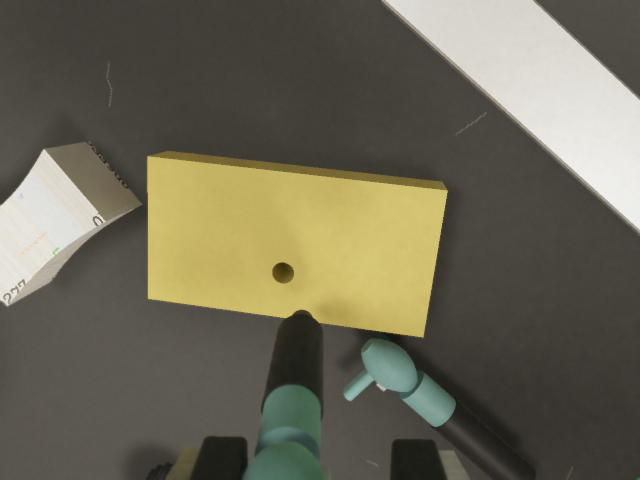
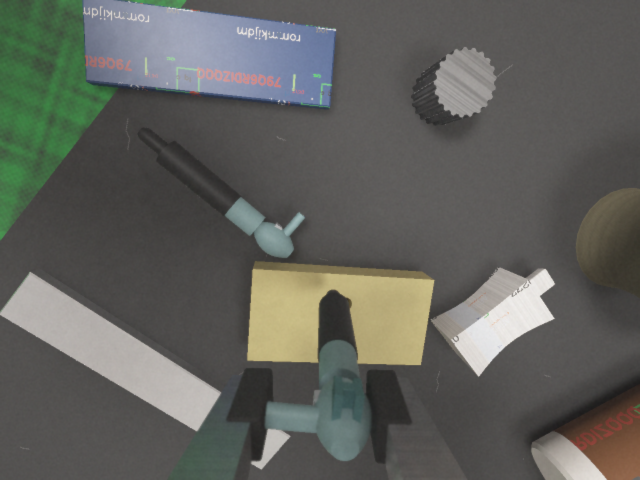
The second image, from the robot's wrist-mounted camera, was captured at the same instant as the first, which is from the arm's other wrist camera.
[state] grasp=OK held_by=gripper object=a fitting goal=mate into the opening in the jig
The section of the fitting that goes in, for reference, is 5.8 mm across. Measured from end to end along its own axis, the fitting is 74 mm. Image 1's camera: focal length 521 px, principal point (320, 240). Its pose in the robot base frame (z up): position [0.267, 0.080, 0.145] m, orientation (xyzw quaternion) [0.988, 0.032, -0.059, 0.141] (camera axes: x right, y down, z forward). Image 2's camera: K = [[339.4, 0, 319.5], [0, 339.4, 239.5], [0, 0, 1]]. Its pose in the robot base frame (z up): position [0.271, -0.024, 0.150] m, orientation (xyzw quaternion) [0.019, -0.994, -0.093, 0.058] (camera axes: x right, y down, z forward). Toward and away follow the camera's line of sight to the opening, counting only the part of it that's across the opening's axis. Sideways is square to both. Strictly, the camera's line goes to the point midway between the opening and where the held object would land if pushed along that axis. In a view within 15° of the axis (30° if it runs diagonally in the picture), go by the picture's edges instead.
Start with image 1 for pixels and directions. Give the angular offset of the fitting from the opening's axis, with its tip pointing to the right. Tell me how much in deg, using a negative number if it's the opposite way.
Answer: -5.1
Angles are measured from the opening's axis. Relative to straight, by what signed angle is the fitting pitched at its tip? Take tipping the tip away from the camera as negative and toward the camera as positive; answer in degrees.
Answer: -5.2°
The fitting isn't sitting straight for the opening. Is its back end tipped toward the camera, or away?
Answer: Toward
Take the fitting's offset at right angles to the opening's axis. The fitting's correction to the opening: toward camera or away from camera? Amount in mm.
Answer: Toward camera, 4.8 mm.
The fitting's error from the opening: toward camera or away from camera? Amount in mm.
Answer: Away from camera, 4.8 mm.
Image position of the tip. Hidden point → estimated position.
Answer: (302, 317)
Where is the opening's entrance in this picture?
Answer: (283, 273)
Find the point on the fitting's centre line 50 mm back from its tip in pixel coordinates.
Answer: (289, 432)
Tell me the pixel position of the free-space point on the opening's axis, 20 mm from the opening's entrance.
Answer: (266, 301)
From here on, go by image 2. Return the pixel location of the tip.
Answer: (333, 294)
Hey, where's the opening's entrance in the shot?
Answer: (344, 304)
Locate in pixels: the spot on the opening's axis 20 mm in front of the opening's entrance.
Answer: (354, 324)
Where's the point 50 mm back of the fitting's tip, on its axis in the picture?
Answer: (338, 371)
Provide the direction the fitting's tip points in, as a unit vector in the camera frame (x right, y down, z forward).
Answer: [0.01, -0.23, 0.97]
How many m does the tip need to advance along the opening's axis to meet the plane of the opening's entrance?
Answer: 0.0101 m
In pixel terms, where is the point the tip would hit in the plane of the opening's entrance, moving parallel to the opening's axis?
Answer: (329, 286)
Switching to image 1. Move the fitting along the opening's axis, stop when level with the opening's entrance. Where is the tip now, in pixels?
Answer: (307, 302)
